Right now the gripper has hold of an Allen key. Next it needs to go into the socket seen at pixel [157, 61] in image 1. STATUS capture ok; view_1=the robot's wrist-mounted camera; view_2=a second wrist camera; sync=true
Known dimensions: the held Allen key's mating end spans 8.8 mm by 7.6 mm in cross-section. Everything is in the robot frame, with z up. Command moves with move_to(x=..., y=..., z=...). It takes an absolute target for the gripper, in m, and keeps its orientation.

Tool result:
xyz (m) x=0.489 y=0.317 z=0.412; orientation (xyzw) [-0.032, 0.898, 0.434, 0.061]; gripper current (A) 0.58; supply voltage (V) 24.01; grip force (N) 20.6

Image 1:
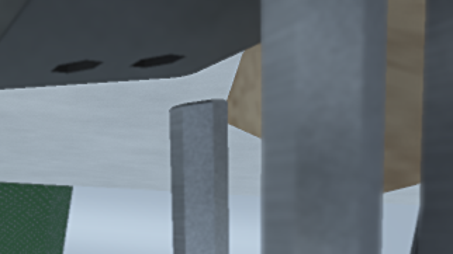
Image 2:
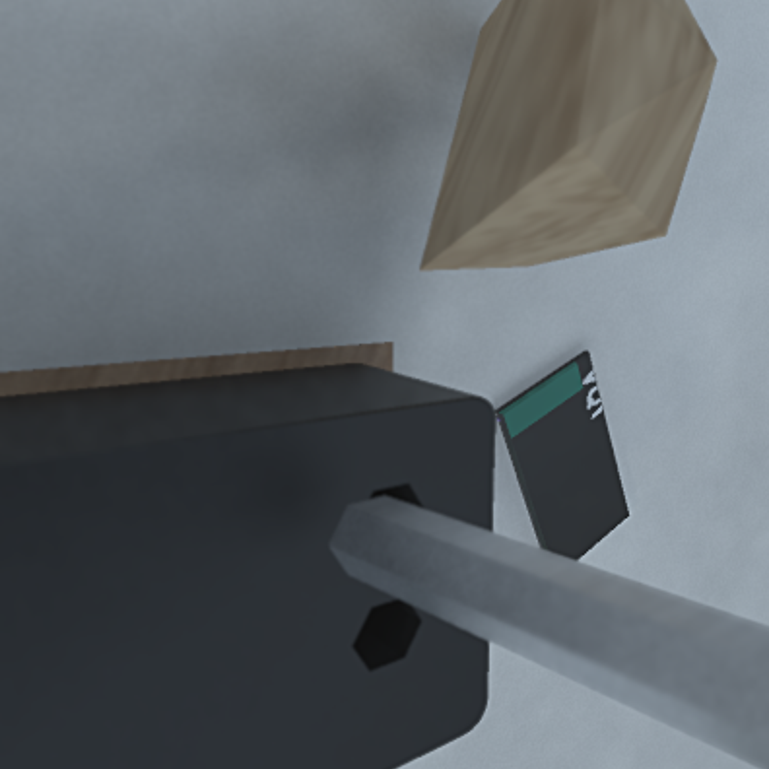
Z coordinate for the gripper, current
0.412 m
